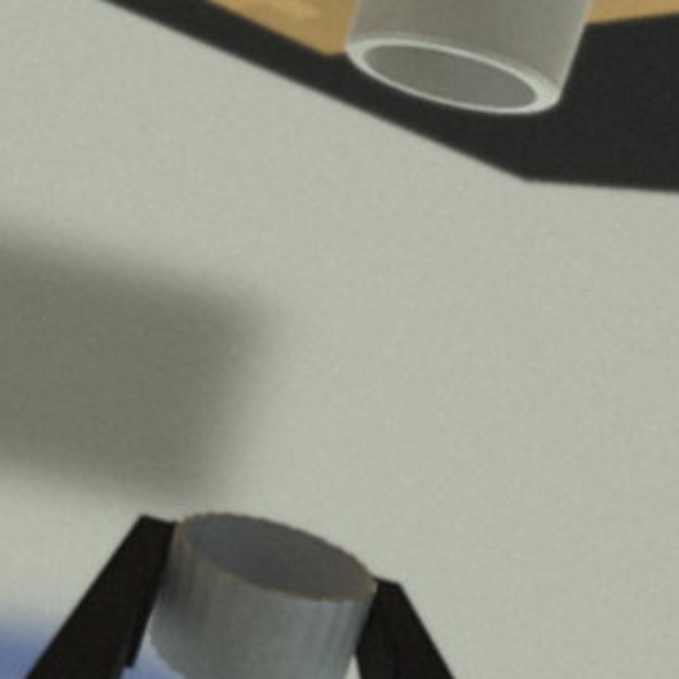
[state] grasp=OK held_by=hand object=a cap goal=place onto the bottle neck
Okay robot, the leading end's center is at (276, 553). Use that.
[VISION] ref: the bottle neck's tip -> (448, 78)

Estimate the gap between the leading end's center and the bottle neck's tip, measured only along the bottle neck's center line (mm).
85.2 mm

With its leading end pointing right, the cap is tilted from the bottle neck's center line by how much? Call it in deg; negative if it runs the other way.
0

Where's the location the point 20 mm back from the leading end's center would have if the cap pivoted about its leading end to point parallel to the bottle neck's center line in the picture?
(248, 644)

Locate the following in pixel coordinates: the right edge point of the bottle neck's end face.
(550, 105)

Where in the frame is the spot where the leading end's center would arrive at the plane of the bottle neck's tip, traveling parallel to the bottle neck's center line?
(419, 77)

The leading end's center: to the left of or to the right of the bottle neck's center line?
left

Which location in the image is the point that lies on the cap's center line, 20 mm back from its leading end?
(248, 644)

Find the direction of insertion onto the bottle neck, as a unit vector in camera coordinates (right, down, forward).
[0.26, -0.92, -0.28]

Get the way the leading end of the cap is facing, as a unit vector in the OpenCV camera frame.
[0.26, -0.92, -0.28]

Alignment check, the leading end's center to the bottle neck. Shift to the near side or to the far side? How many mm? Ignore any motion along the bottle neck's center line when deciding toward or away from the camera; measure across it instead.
near side, 3.9 mm

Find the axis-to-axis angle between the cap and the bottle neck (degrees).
0°
